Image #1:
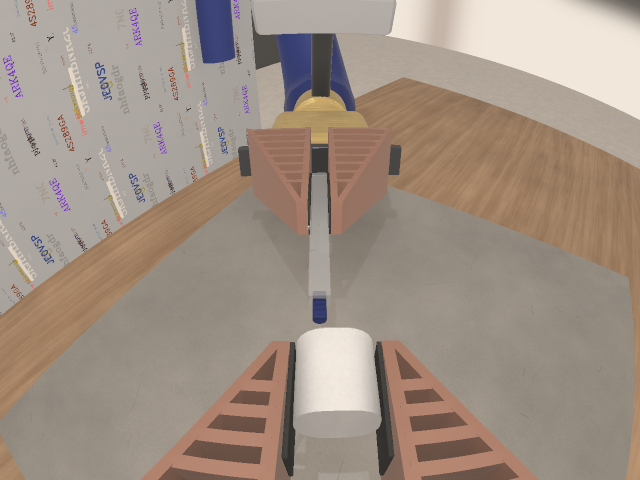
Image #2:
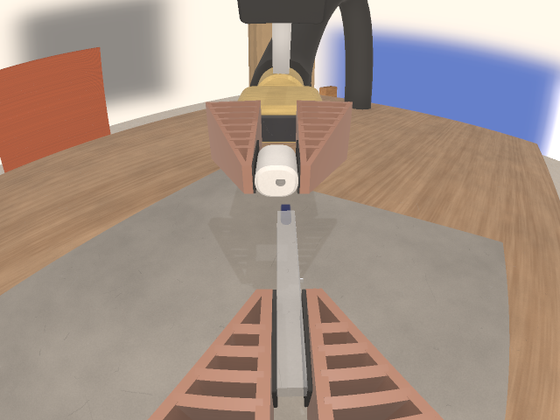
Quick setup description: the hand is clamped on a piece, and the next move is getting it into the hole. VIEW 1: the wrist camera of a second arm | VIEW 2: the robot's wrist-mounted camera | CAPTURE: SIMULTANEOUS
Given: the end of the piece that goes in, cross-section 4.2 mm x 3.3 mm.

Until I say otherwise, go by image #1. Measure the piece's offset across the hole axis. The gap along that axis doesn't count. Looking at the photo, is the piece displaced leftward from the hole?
Yes
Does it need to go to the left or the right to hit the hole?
right
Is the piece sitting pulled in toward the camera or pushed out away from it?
Pushed out away from the camera, 5 mm.
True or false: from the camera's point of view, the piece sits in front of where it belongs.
False
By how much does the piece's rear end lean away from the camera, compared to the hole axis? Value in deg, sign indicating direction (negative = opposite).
-3.5
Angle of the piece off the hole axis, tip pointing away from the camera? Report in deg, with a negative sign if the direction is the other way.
3.5
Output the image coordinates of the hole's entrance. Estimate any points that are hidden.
(327, 341)
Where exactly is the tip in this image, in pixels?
(319, 319)
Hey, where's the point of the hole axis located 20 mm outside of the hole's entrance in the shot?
(326, 286)
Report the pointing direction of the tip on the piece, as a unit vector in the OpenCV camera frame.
[0.02, 0.64, -0.77]
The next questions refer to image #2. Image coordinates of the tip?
(285, 206)
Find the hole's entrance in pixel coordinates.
(280, 182)
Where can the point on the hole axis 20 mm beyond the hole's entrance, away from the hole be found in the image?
(280, 209)
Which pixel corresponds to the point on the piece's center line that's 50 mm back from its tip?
(288, 299)
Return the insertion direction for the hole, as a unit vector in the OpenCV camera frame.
[-0.02, -0.57, 0.82]
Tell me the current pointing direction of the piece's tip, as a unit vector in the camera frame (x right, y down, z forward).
[-0.02, -0.52, 0.86]
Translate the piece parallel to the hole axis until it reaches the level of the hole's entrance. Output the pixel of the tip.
(285, 191)
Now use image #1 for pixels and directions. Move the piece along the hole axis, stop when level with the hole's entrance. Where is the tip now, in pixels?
(319, 352)
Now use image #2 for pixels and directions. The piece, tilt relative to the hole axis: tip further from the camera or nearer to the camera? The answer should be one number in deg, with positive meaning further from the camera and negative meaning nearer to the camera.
3.5
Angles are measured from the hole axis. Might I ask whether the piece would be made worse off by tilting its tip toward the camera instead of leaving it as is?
No
